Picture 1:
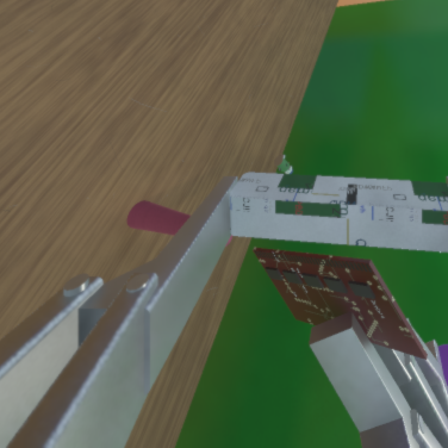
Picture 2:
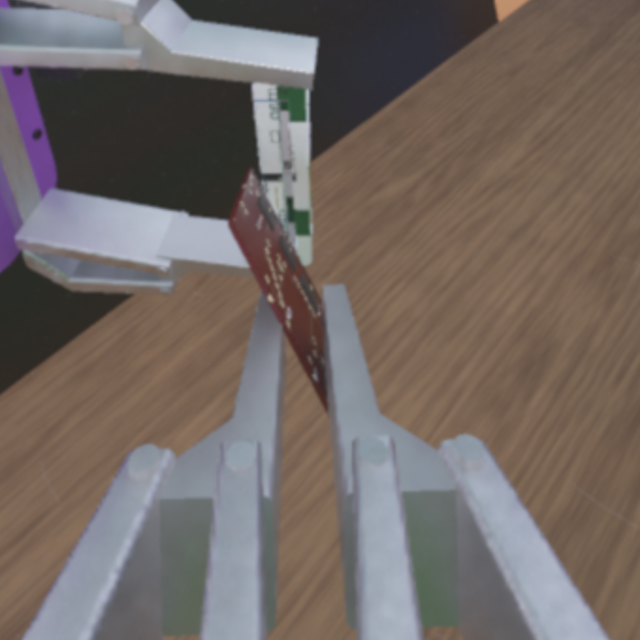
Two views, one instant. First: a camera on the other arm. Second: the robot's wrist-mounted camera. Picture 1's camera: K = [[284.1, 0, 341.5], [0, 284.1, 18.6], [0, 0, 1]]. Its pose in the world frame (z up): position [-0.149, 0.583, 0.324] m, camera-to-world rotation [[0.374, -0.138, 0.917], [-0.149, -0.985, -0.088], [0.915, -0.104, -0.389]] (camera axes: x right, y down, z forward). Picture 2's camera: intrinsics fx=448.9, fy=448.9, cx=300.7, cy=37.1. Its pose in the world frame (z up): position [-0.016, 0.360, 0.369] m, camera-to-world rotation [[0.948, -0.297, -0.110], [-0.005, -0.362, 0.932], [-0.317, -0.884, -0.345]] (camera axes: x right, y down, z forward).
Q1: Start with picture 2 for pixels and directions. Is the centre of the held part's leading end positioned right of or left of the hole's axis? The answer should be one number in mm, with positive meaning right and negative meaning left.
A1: 6.4
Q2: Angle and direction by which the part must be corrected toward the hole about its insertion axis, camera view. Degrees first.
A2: 26° clockwise
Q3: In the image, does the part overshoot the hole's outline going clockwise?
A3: No.
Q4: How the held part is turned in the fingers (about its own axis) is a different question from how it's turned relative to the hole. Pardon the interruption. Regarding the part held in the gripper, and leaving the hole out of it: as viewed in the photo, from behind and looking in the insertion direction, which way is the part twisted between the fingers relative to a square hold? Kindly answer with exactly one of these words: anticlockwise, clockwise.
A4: anticlockwise
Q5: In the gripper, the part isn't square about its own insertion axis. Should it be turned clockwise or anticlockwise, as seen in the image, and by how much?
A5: clockwise, 26°
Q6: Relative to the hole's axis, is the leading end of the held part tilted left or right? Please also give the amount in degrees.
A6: Left, 1 degree
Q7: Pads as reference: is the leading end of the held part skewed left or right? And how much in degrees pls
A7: 0 degrees
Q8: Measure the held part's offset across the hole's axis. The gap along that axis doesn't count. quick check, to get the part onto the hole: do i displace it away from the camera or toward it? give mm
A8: toward the camera, 16.8 mm
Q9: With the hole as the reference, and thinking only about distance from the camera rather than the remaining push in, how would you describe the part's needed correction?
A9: Closer to the camera
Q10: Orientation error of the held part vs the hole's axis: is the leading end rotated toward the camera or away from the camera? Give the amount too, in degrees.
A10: Away, 29 degrees
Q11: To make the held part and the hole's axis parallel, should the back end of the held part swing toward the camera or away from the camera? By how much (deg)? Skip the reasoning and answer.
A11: Away, 29 degrees
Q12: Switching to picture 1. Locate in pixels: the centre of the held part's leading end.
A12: (301, 253)
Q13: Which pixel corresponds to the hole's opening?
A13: (339, 225)
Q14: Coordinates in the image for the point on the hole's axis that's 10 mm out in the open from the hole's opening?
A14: (339, 248)
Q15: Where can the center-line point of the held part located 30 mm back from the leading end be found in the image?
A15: (335, 308)
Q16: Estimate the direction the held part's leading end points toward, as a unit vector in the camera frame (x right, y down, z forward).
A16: [-0.50, -0.87, -0.06]
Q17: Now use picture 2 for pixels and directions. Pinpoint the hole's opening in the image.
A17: (288, 188)
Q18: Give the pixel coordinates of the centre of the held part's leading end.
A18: (302, 268)
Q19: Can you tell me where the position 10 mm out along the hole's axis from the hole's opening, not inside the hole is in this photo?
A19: (286, 212)
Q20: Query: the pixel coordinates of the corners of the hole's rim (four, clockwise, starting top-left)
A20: (277, 101), (287, 101), (296, 257), (288, 257)
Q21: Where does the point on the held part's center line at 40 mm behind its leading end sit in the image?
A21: (304, 351)
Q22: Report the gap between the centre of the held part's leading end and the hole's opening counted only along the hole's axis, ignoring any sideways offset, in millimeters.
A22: 18.5 mm
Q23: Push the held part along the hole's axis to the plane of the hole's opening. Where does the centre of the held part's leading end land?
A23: (303, 221)
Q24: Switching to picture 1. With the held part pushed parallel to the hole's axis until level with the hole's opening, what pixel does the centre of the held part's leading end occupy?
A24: (301, 213)
